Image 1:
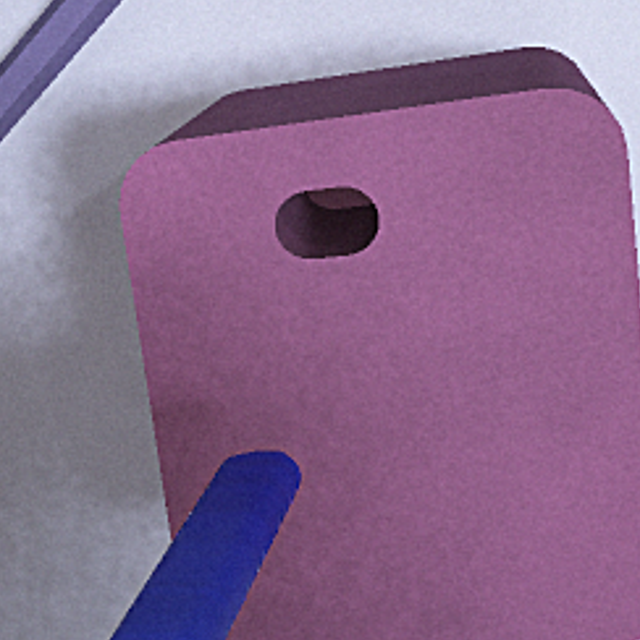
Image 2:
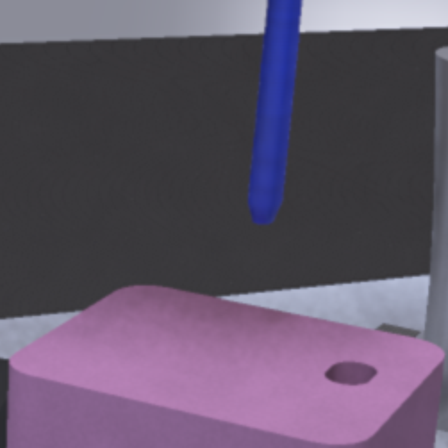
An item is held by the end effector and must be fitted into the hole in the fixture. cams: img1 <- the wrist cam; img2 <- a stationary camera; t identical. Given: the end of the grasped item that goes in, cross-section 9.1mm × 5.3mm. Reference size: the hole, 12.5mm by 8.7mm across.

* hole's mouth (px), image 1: (326, 223)
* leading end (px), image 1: (266, 463)
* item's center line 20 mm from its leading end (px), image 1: (228, 531)
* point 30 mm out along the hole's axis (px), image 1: (301, 277)
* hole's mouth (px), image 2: (351, 373)
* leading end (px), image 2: (263, 221)
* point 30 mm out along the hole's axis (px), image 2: (365, 220)
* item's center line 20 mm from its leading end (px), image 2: (273, 119)
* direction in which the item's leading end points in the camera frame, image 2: [-0.07, 0.97, 0.25]
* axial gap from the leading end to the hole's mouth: 24.1 mm
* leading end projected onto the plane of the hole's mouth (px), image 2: (254, 338)
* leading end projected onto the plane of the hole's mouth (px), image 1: (290, 400)

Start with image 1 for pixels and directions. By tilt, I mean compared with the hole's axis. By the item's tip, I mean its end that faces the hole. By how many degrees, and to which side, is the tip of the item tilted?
3.3° to the right

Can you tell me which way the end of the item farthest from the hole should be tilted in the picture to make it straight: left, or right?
Right

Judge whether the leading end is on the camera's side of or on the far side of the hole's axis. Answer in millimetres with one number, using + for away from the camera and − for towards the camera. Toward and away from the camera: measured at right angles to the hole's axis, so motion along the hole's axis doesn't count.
23.3
